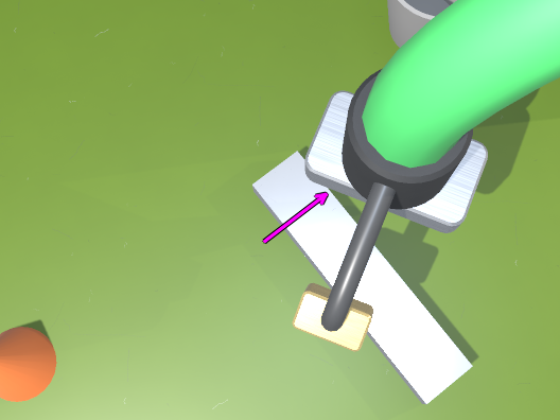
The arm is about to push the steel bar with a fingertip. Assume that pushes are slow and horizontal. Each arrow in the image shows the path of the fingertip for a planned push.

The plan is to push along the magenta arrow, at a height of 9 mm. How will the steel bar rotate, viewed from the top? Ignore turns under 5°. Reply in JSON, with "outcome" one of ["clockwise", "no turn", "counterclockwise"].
{"outcome": "clockwise"}
